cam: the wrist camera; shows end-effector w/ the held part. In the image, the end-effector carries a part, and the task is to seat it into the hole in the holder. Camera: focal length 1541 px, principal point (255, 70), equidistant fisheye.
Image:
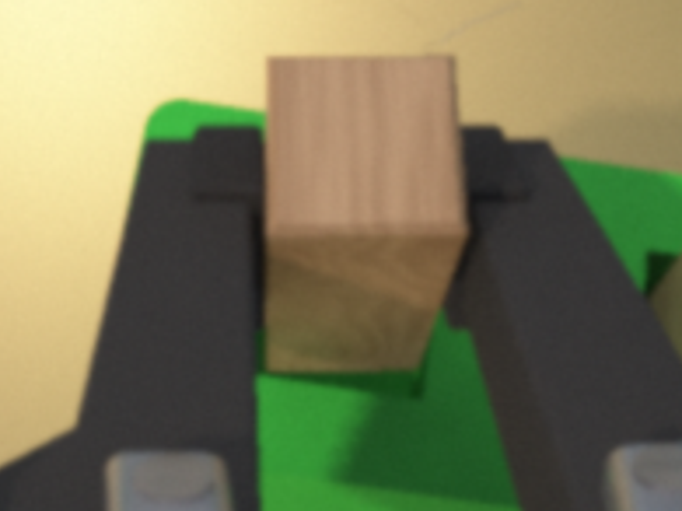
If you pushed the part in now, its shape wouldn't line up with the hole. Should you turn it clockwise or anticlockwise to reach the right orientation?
Turn it clockwise.
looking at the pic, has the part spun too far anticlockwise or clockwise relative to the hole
anticlockwise
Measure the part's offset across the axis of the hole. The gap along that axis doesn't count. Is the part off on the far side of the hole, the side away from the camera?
No
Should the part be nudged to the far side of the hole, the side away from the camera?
Yes
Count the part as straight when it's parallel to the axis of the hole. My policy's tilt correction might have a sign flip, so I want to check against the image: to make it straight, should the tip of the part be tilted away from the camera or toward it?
The tip should be tilted toward the camera.
